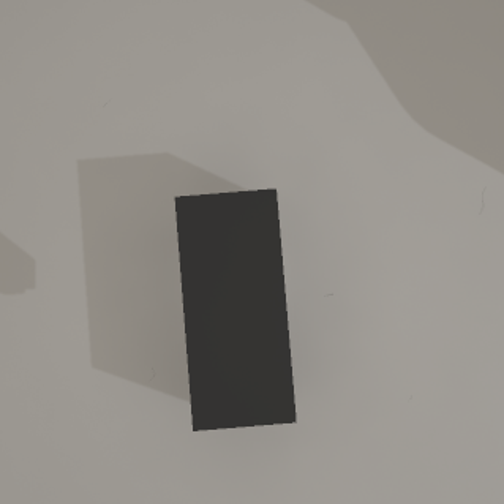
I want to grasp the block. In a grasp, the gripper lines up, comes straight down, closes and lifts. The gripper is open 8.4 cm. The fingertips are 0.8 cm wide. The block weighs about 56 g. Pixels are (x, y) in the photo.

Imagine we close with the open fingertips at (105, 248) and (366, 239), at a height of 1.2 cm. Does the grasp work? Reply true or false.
true
